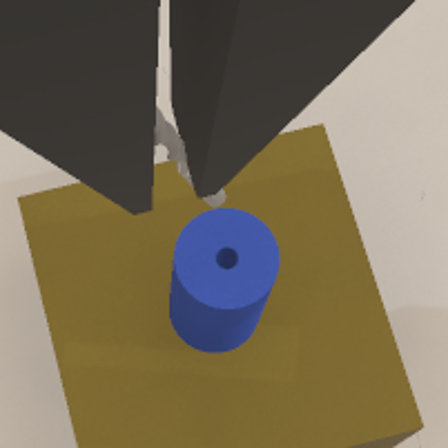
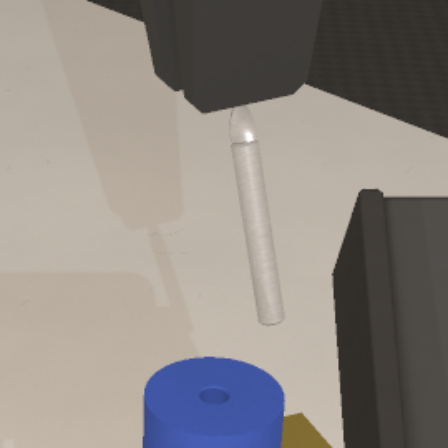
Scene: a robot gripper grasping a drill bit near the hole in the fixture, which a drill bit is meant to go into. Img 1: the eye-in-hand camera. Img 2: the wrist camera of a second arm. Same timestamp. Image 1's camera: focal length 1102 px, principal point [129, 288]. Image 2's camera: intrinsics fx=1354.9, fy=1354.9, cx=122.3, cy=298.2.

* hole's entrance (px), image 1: [226, 257]
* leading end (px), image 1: [215, 197]
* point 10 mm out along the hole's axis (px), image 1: [231, 238]
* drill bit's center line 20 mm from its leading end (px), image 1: [192, 169]
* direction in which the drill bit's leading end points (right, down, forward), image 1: [0.25, 0.12, 0.96]
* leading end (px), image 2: [272, 321]
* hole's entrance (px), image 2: [214, 394]
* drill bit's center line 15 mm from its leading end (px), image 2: [254, 207]
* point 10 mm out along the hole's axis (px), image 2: [217, 328]
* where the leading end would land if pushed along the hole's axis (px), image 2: [267, 381]
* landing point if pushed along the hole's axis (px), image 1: [212, 216]
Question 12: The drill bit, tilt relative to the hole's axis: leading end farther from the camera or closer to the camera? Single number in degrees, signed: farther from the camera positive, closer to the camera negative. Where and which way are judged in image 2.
-11.6
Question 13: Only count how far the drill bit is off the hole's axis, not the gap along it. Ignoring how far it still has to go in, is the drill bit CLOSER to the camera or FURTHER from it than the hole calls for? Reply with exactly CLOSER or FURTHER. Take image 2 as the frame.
FURTHER
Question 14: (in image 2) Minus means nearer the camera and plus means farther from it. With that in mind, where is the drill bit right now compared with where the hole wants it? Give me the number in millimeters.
+4.0 mm
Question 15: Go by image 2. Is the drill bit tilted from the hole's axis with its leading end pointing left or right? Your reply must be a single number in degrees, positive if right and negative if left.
11.9
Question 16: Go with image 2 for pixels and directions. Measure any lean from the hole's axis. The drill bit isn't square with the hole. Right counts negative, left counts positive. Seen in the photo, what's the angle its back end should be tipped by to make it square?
-11.9°
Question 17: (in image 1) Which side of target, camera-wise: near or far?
Far.
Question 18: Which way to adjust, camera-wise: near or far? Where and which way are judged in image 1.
Near.
